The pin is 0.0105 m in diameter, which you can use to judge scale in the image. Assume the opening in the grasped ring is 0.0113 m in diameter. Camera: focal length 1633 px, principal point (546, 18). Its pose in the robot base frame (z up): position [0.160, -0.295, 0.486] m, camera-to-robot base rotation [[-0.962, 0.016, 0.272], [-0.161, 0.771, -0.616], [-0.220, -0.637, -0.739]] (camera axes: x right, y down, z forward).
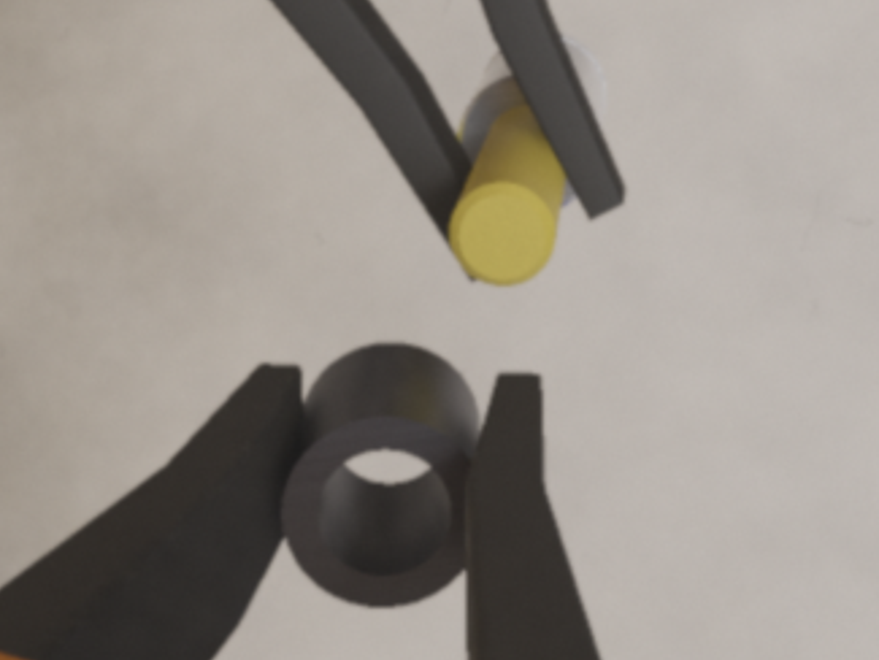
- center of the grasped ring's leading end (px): (390, 426)
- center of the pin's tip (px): (502, 237)
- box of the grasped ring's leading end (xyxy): [299, 340, 480, 511]
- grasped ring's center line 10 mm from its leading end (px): (387, 471)
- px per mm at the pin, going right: 10.3
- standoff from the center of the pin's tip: 5 mm
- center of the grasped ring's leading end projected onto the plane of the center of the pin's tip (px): (396, 409)
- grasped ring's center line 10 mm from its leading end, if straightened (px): (374, 468)
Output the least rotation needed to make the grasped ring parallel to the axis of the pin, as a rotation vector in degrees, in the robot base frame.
[2, 5, -4]
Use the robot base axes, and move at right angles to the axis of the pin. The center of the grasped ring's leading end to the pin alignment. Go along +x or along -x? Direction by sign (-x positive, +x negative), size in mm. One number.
11
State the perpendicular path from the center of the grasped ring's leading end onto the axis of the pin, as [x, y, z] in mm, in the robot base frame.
[-11.1, -13.4, 10.7]
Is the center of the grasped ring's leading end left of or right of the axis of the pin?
left
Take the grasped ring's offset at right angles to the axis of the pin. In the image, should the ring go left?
No
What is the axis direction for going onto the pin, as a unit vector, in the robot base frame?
[0.22, -0.71, -0.66]
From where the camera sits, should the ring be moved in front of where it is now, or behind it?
in front
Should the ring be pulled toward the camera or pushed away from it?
pulled
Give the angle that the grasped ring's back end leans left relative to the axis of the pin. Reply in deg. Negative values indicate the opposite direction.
-7
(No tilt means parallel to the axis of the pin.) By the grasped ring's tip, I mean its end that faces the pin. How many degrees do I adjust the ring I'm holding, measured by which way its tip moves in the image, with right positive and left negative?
7°
